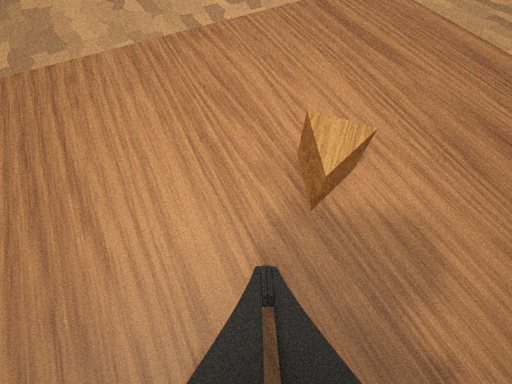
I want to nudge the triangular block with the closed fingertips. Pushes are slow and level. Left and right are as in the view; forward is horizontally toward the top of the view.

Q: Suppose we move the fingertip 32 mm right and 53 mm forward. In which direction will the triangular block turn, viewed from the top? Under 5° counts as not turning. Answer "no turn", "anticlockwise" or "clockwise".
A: anticlockwise

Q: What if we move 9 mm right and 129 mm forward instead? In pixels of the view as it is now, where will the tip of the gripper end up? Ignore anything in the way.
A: (274, 85)

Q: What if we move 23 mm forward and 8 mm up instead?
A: (265, 216)
